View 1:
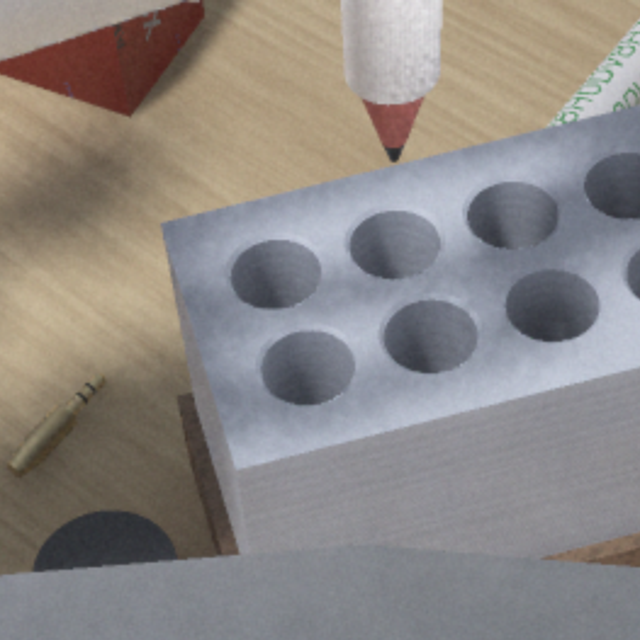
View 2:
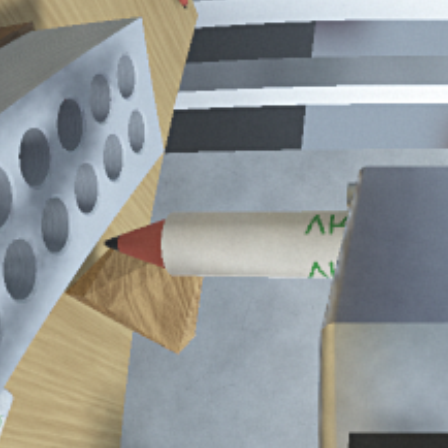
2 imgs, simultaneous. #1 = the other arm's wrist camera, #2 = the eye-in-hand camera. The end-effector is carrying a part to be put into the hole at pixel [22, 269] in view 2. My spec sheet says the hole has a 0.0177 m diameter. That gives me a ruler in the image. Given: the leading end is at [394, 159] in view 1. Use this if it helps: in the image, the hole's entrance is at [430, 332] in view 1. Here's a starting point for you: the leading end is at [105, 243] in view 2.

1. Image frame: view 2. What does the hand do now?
Shift the part 7.5 mm down in the image and 9.3 mm farther from the camera. Then push it straight in.
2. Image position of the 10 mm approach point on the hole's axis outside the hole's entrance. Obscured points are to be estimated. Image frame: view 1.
[431, 296]
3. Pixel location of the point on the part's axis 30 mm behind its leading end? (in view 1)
[391, 15]
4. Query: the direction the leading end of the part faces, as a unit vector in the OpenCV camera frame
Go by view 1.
[0.07, 0.45, 0.89]
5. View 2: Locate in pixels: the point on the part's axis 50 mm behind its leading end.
[294, 244]
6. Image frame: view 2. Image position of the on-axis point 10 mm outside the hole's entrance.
[49, 270]
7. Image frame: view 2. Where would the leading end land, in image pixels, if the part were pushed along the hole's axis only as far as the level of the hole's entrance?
[4, 242]
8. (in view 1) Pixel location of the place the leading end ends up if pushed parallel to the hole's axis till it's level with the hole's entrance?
[396, 292]
